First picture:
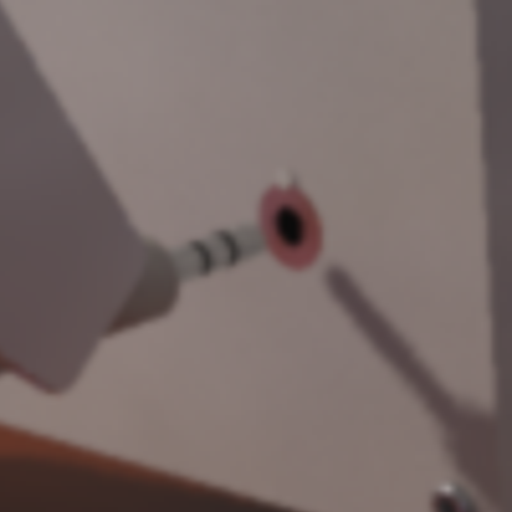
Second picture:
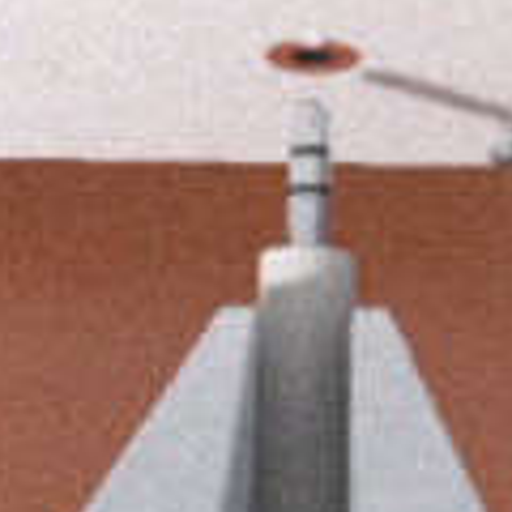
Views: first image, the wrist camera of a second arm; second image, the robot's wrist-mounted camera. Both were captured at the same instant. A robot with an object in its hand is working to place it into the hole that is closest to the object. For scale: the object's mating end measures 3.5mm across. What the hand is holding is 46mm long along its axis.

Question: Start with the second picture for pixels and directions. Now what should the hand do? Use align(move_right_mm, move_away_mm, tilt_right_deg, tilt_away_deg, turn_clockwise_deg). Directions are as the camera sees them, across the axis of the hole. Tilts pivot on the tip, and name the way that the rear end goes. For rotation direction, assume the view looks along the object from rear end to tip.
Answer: align(0.0, 0.0, 0, 0, 0)
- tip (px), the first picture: [256, 238]
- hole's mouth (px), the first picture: [290, 226]
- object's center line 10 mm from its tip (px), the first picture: [180, 264]
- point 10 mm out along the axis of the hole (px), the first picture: [216, 252]
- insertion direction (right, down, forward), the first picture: [0.63, -0.29, 0.72]
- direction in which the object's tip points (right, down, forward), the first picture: [0.63, -0.29, 0.72]
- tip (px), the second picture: [311, 105]
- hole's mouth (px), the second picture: [312, 56]
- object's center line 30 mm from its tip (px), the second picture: [302, 446]
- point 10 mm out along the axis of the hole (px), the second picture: [310, 163]
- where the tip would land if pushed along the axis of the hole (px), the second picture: [312, 56]
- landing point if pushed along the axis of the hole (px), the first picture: [290, 226]

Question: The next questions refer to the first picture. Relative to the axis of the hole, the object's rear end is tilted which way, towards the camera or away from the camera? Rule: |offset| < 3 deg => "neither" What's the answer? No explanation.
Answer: neither
